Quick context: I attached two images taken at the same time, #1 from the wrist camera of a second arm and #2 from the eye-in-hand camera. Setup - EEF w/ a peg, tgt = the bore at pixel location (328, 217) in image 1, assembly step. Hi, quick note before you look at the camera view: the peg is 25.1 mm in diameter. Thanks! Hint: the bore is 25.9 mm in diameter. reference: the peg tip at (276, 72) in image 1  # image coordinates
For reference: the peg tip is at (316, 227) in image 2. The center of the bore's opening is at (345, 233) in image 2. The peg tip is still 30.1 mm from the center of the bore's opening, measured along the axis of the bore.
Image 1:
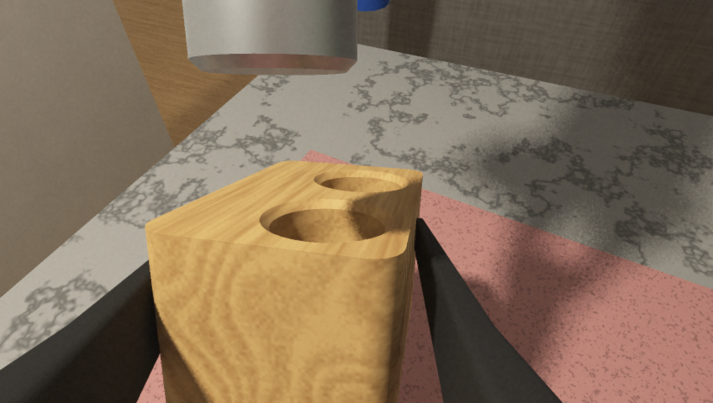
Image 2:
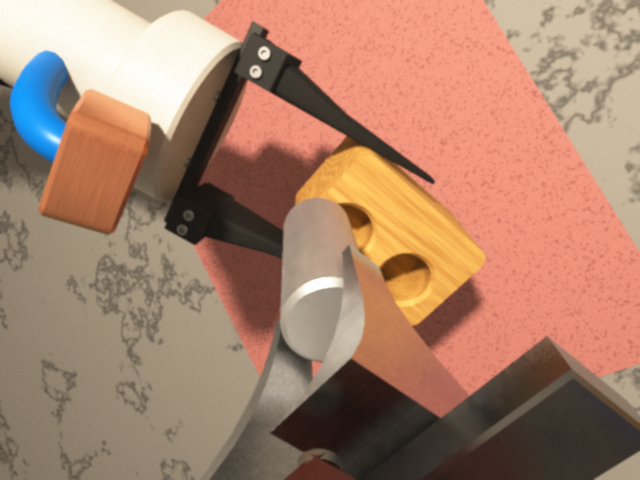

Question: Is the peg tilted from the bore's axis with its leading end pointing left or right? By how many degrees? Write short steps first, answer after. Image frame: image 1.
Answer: Leading end at (276, 72)
10 mm back along its center line: (272, 1)
If it were straight, that would be at (275, 1)
The difference has a component of 2.4 px left
At about 6.87 px/mm, that's 2.4 / 6.87 = 0.3 mm
Its tail end leans asin(0.3 / 10) = 2° that way, so its leading end points right
Final answer: 2° right

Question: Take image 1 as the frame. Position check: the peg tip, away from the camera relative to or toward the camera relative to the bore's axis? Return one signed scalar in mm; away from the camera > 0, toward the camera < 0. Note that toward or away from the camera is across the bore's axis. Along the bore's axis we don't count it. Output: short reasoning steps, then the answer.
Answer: Image 1: leading end at (276, 72), bore at (328, 217)
Image 2: leading end at (316, 227), bore at (345, 233)
Let g be the gap along the axis, d the offset away from image 1's camera, and s the offset to the right in image 1
s ≈ -9.4 mm
In image 1 it looks 22.5 mm out along the axis: 0.95 g + 0.32 d + 0.02 s = 22.5
In image 2 it looks -10.2 mm across the axis (right is positive): 0.84 d - 0.55 s = -10.2
Solving: g = 30.0 mm, d = -18.3 mm
Final answer: -18.3
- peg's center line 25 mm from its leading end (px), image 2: (320, 255)
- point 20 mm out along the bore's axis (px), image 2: (348, 252)
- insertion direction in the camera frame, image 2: [-0.03, -0.42, 0.91]
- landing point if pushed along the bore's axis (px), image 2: (315, 201)
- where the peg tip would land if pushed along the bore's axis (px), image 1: (279, 251)
